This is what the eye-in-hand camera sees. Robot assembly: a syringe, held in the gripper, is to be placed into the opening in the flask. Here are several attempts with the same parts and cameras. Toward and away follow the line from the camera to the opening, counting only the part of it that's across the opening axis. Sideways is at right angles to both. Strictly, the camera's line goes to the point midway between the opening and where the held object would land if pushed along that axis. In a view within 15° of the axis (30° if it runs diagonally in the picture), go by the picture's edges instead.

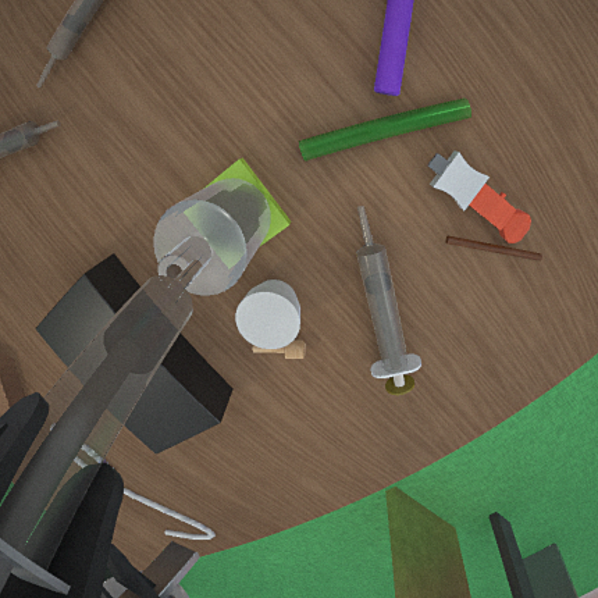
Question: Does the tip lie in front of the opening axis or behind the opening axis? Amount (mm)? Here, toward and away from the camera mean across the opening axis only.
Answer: in front, 11.4 mm
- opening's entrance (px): [174, 272]
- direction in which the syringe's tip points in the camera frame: [0.03, -0.40, 0.92]
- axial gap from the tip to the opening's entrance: 5.2 mm

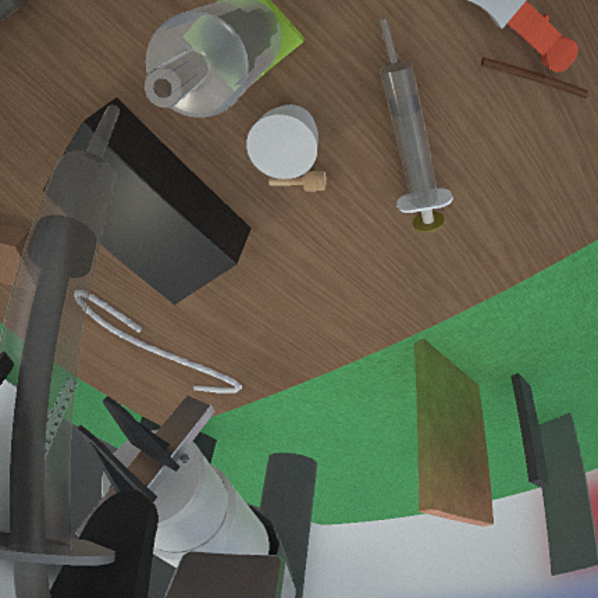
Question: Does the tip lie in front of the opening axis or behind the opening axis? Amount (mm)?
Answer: behind, 4.1 mm
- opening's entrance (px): [162, 88]
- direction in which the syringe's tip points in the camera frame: [-0.10, -0.85, 0.52]
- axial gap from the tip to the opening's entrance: 19.9 mm

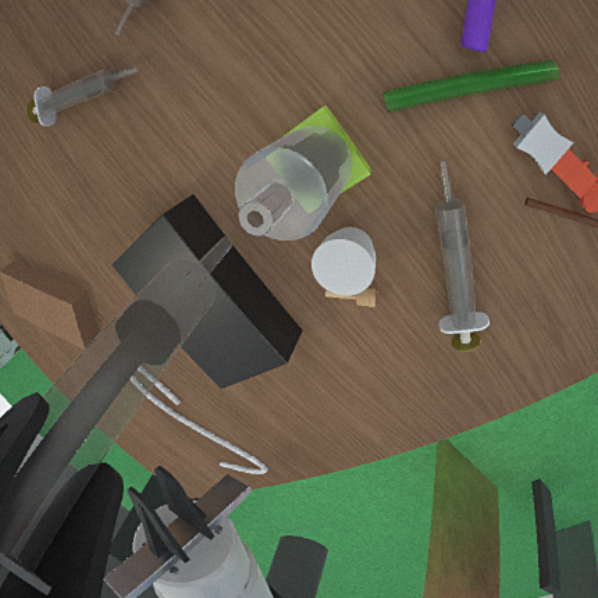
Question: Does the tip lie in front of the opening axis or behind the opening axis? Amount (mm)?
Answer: in front, 1.7 mm
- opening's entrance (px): [255, 219]
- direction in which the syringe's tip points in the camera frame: [0.19, -0.49, 0.85]
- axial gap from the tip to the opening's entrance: 23.2 mm

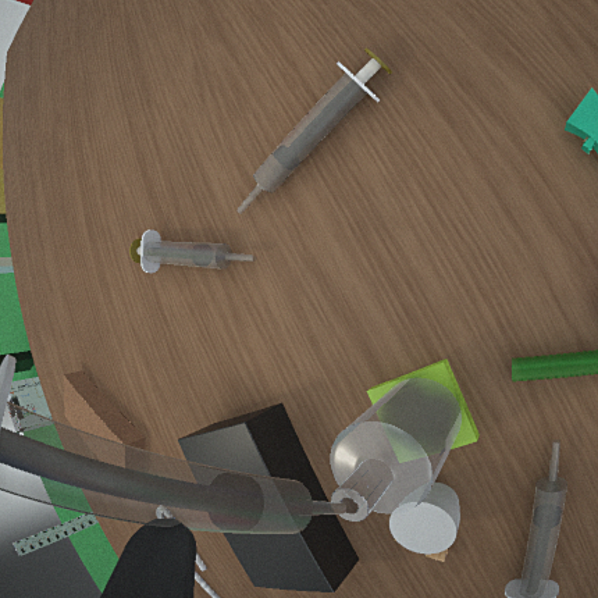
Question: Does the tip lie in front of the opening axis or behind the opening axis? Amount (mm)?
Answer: behind, 0.9 mm
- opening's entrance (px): [349, 505]
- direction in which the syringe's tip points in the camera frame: [0.58, 0.49, 0.65]
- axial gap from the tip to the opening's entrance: 2.1 mm

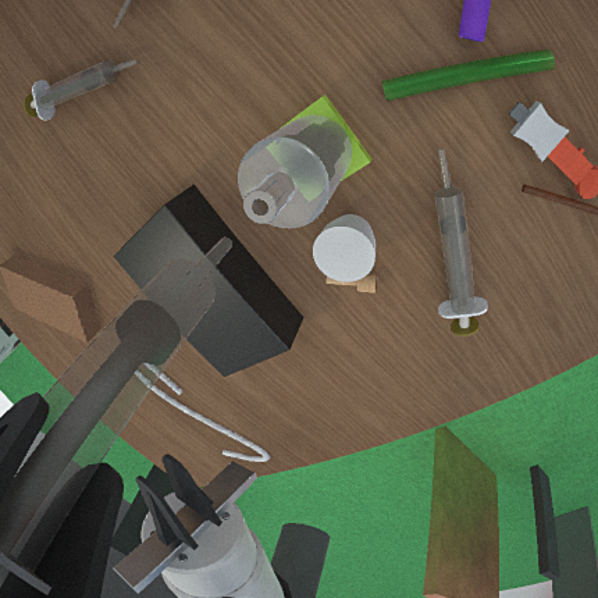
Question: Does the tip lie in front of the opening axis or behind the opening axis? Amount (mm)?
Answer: 0.0 mm
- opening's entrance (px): [259, 207]
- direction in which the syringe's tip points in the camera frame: [0.19, -0.49, 0.85]
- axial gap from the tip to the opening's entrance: 27.7 mm

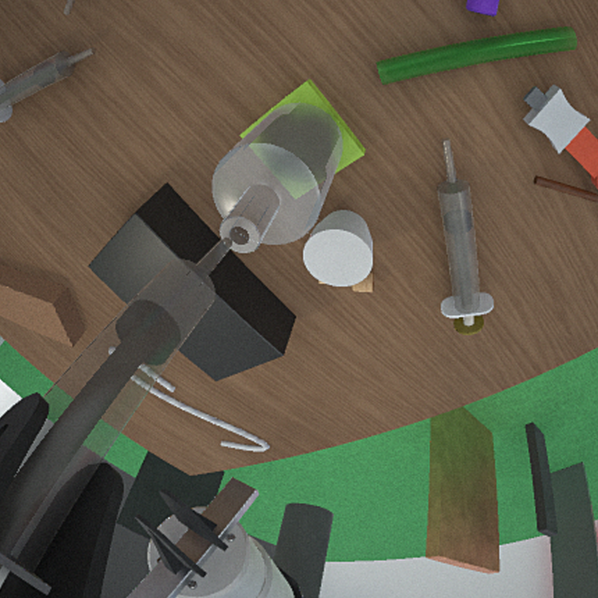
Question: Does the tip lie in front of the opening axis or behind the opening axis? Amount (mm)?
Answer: behind, 3.6 mm
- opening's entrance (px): [239, 235]
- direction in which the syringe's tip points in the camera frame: [0.19, -0.49, 0.85]
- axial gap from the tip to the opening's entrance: 1.6 mm

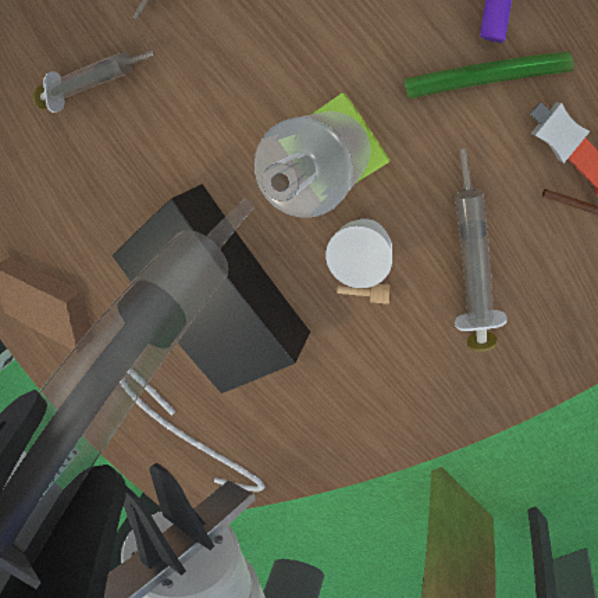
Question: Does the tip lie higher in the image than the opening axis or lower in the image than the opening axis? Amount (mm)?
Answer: lower, 0.3 mm
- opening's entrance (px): [279, 182]
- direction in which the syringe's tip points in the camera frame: [0.32, -0.61, 0.72]
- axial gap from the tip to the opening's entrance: 26.0 mm

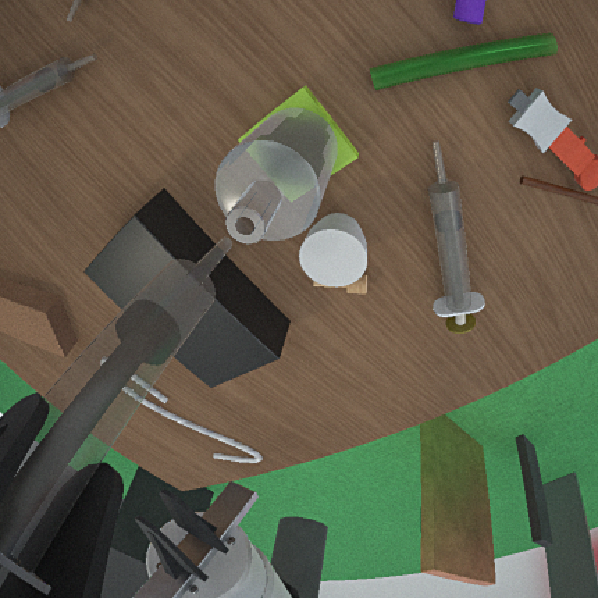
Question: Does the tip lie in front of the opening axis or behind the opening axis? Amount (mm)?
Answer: behind, 3.7 mm
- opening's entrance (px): [244, 226]
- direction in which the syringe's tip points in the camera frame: [0.19, -0.49, 0.85]
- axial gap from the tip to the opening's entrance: 7.3 mm
